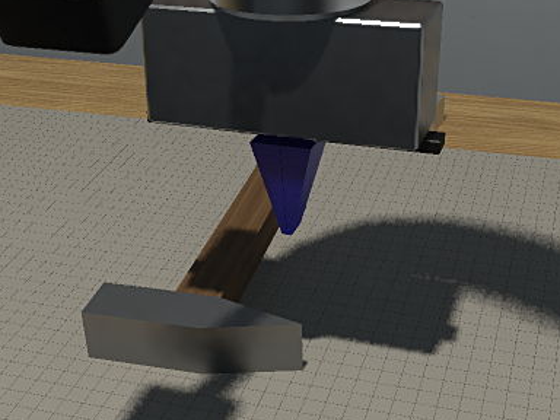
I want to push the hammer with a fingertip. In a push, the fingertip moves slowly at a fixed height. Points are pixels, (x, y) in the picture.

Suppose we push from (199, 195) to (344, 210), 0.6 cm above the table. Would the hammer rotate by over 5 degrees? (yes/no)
yes
